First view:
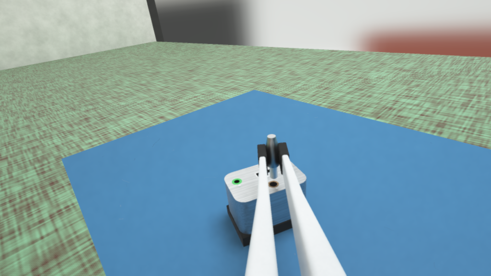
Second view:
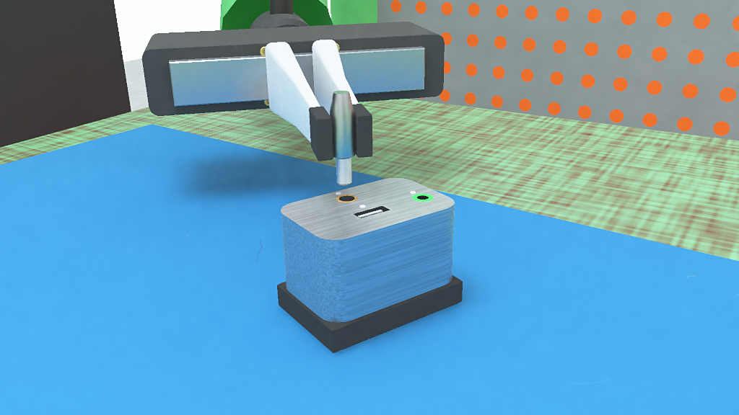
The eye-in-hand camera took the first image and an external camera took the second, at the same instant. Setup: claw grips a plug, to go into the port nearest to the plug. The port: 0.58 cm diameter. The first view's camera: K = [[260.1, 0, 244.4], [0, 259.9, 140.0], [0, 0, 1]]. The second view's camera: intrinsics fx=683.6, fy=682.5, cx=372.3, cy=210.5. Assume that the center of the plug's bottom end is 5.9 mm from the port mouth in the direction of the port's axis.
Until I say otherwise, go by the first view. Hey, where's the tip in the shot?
(273, 177)
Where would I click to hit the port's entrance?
(273, 184)
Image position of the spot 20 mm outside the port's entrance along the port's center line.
(271, 160)
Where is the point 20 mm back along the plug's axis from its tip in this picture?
(272, 153)
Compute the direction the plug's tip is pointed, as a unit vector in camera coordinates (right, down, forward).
[0.10, 0.88, 0.47]
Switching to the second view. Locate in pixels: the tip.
(344, 183)
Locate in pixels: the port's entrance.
(346, 198)
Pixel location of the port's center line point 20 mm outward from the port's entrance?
(345, 146)
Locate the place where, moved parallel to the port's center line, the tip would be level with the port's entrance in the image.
(344, 198)
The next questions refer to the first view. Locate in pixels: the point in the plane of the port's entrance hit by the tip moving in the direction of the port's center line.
(274, 184)
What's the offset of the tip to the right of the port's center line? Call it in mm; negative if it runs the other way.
0.7
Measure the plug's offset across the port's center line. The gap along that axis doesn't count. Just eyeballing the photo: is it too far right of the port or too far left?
It's too far right.
